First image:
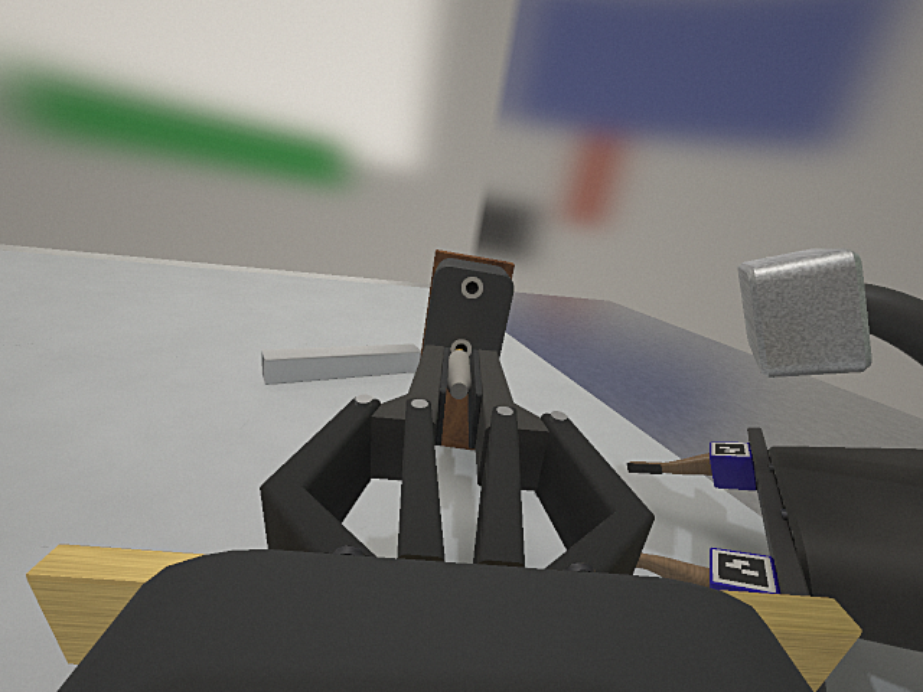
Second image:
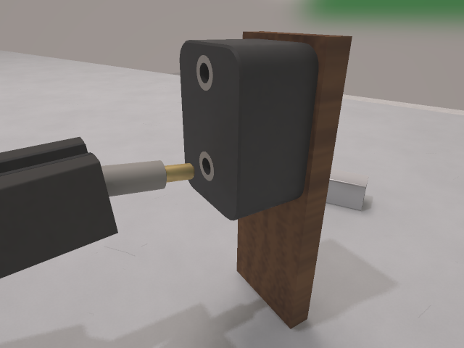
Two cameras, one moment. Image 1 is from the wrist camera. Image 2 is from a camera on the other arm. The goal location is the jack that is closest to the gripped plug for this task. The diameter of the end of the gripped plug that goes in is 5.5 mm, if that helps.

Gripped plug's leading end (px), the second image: (192, 170)
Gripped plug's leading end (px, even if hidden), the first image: (458, 354)
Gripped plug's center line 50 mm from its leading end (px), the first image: (459, 388)

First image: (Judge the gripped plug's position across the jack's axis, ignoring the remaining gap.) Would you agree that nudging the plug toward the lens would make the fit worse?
No

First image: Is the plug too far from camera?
Yes

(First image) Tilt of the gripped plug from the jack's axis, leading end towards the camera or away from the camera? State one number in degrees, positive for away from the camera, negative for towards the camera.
6.3
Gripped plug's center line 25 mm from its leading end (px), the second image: (116, 180)
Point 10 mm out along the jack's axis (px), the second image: (179, 172)
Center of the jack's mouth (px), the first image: (461, 349)
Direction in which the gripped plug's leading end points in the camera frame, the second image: [0.84, -0.11, 0.52]
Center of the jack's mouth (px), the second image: (206, 166)
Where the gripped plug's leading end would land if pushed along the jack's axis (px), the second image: (205, 167)
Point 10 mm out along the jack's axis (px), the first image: (461, 356)
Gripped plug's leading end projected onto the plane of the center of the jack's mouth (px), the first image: (459, 350)

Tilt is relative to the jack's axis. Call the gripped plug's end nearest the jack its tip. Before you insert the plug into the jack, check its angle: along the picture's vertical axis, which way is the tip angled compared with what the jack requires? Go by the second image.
Down

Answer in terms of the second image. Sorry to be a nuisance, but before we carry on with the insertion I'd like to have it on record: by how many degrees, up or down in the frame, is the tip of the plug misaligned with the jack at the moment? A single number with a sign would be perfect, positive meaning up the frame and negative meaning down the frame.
-6.0°

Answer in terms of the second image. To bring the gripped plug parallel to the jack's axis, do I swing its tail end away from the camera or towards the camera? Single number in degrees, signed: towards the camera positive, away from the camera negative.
-2.2

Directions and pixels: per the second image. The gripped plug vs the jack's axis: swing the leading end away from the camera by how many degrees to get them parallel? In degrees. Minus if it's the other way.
-2.2
